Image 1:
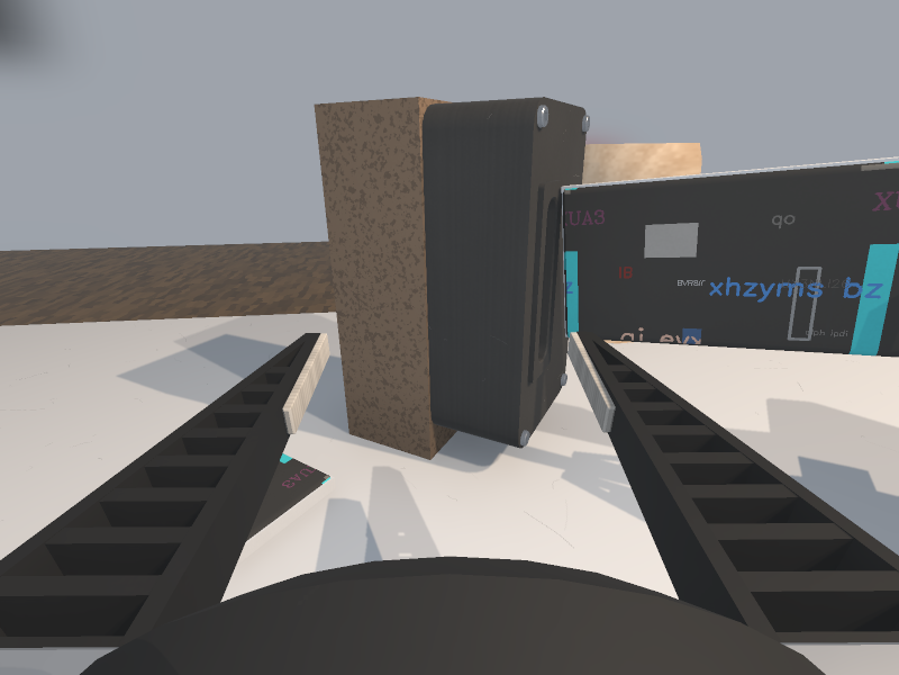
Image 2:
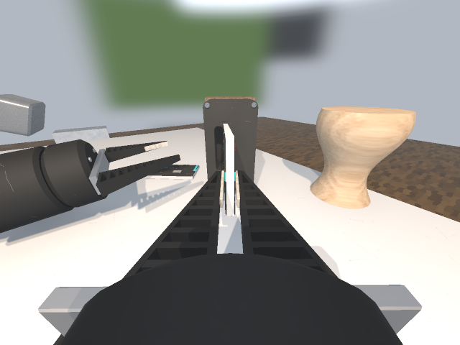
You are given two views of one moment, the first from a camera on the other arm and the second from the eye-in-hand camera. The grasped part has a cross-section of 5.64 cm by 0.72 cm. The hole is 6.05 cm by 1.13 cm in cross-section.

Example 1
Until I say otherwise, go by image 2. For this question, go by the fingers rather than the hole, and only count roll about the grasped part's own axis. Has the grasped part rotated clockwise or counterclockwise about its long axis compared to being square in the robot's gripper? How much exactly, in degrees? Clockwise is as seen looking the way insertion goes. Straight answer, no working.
0°
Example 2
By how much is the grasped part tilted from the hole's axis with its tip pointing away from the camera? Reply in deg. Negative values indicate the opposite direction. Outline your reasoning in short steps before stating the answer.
If it were straight, the grasped part would be seen about 17° from end-on
It's seen about 11° from end-on
Its back end leans 17 - 11 = 6° towards the camera, so its tip points away from the camera
Answer: 6
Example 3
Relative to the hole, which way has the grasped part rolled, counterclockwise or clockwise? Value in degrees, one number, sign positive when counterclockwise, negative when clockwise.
0
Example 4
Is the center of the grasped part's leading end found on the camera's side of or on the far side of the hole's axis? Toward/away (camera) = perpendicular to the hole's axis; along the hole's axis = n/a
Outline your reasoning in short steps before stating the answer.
Image 2: tip at (225, 146), hole at (219, 149)
Image 1: tip at (565, 265), hole at (547, 284)
Let g be the gap along the axis, d the offset away from image 2's camera, and s the offset to the right in image 2
s ≈ 7.7 mm
In image 2 it looks -5.4 mm out along the axis: 0.31 g + 0.95 d - 0.05 s = -5.4
In image 1 it looks 5.3 mm out along the axis: 0.96 g + 0.05 d + 0.26 s = 5.3
Solving: g = 3.8 mm, d = -6.5 mm
Answer: camera's side
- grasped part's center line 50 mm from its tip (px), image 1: (719, 263)
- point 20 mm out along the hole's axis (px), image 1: (603, 291)
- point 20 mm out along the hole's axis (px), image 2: (218, 154)
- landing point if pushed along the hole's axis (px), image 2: (225, 145)
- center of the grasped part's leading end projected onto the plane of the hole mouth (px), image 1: (555, 264)
